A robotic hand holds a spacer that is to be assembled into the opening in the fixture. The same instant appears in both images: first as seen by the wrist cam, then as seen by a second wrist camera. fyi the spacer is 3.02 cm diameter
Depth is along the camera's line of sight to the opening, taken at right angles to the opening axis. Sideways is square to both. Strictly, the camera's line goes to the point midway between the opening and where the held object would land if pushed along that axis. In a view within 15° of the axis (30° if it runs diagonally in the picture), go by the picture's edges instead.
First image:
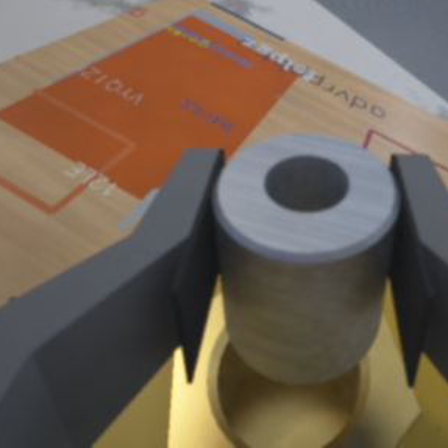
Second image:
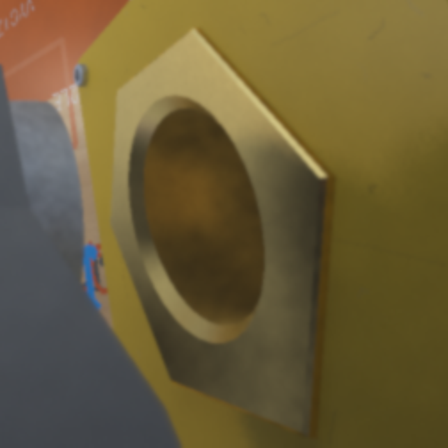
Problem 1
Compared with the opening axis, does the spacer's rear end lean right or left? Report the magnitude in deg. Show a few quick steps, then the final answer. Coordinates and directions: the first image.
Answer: Leading end at [303, 298]
20 mm back along its center line: [305, 221]
If it were straight, that would be at [305, 221]
The difference has a component of 0.0 px left
At about 5.8 px/mm, that's 0.0 / 5.8 = 0.0 mm
Its rear end leans asin(0.0 / 20) = 0° that way
Answer: 0°
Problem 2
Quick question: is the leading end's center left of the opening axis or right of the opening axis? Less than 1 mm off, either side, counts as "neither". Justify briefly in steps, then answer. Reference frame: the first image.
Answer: Leading end at [303, 298], opening at [289, 362]
Gap along the axis ≈ 21.9 mm
Pushed straight in, it lands at [301, 366]
Its miss has a component of 11.7 px right
Scale that way ≈ 4.62 px/mm
Offset = 11.7 / 4.62 = 2.5 mm
Answer: right
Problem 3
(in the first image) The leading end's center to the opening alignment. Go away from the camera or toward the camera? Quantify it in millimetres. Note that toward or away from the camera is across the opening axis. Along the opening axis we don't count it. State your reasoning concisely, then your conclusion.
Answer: The first image: leading end at [303, 298], opening at [289, 362]
The second image: leading end at [46, 202], opening at [180, 208]
Let g be the gap along the axis, d the offset away from the first image's camera, and s the offset to the right in the first image
s ≈ 2.5 mm
In the first image it looks 10.1 mm out along the axis: 0.49 g + 0.87 d - 0.02 s = 10.1
In the second image it looks 17.9 mm out along the axis: 0.87 g + 0.21 d - 0.44 s = 17.9
Solving: g = 22.0 mm, d = -0.7 mm
Answer: away, 0.7 mm
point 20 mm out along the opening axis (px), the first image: [290, 301]
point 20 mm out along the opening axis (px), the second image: [54, 205]
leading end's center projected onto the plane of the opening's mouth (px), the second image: [189, 205]
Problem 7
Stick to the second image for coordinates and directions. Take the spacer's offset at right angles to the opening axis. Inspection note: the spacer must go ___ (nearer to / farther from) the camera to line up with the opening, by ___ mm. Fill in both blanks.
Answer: Farther from, 2.6 mm
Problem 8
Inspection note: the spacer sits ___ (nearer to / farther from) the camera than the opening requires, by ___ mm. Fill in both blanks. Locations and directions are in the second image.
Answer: Nearer to, 2.6 mm
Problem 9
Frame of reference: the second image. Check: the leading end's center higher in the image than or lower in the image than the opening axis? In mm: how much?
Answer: higher, 0.4 mm
